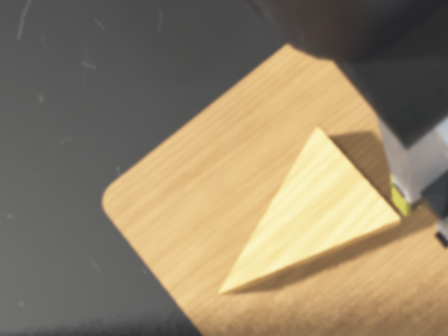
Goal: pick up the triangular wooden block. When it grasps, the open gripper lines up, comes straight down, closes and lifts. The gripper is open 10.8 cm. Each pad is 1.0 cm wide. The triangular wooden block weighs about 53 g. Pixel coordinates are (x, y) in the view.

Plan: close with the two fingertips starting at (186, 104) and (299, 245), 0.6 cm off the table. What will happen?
A finger hits the triangular wooden block on the way in.
